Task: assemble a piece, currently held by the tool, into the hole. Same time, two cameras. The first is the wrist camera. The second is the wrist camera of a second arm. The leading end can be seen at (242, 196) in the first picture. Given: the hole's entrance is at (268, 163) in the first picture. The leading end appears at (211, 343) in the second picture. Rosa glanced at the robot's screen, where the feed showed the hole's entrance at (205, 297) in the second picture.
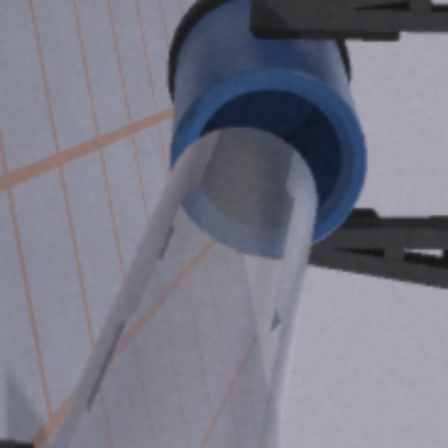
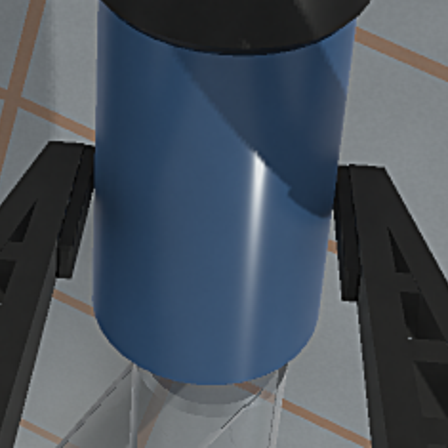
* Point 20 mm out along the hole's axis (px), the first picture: (273, 209)
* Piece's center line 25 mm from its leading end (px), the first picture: (223, 259)
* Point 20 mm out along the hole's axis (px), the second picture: (197, 408)
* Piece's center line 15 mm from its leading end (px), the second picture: (205, 411)
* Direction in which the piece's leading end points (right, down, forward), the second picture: [0.06, -0.83, -0.56]
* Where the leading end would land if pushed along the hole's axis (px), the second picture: (217, 275)
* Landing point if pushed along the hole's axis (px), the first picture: (240, 169)
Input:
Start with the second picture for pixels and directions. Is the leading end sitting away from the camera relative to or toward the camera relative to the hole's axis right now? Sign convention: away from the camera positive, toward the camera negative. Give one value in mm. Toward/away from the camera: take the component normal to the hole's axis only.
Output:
4.0
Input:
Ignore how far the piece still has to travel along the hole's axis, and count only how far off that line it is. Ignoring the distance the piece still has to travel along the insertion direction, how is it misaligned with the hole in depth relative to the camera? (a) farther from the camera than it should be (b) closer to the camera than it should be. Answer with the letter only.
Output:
a
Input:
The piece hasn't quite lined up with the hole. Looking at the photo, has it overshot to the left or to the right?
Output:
It has overshot to the right.
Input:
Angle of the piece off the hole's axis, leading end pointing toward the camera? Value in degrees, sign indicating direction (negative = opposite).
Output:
6
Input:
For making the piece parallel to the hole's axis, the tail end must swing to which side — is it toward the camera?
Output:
Yes
